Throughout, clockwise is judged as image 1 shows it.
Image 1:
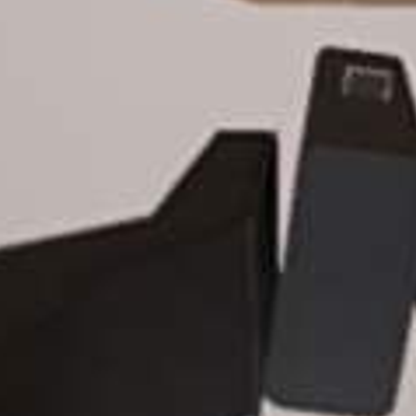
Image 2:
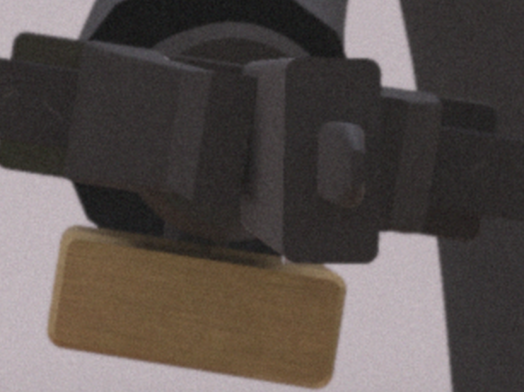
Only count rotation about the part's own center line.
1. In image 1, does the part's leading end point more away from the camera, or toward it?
away

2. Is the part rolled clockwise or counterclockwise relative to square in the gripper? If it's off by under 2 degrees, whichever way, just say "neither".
clockwise

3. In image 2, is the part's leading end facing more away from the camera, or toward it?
toward

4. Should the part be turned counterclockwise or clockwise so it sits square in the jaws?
counterclockwise
